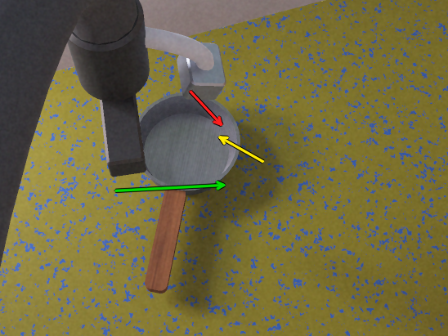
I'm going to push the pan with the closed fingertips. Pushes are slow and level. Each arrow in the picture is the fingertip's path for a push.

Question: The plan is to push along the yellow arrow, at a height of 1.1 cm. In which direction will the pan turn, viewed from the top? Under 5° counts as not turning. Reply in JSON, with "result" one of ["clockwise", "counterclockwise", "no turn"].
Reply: {"result": "counterclockwise"}
